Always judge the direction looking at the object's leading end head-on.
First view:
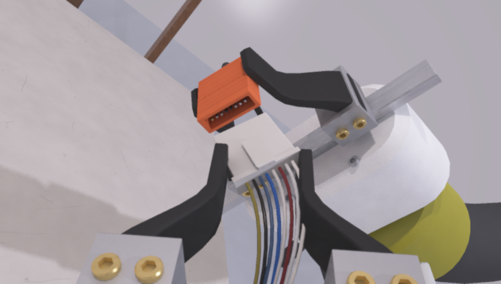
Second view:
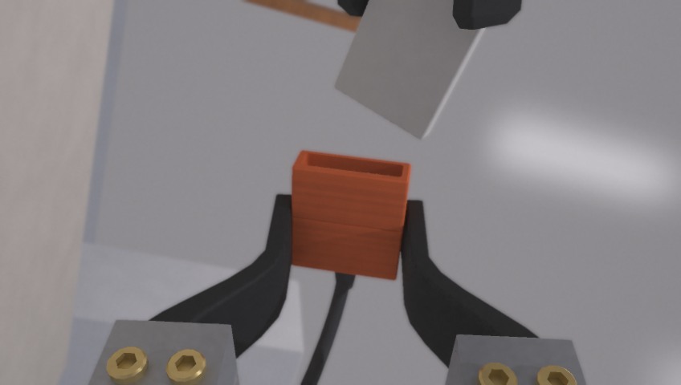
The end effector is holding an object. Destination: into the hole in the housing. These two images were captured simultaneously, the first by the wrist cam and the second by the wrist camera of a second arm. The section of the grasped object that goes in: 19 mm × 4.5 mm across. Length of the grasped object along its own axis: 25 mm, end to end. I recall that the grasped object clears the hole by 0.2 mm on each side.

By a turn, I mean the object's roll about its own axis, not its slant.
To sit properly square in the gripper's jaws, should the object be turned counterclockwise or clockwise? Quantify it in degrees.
counterclockwise, 20 degrees
